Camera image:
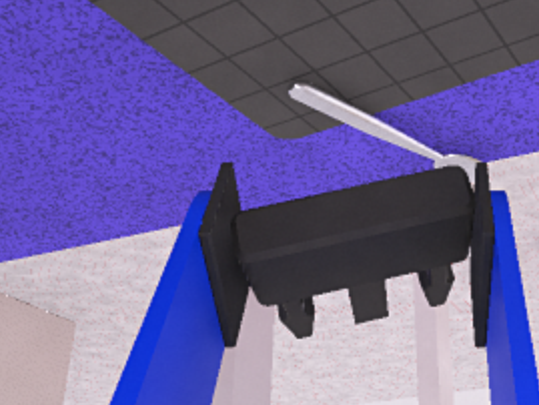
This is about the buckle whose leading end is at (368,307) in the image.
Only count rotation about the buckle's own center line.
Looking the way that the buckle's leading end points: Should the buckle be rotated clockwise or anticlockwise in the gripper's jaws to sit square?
clockwise
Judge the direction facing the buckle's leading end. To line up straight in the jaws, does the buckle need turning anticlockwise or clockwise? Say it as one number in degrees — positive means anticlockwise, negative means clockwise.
+14.2
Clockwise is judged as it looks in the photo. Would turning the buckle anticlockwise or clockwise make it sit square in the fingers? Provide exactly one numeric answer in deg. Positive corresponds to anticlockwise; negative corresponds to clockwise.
-14.2
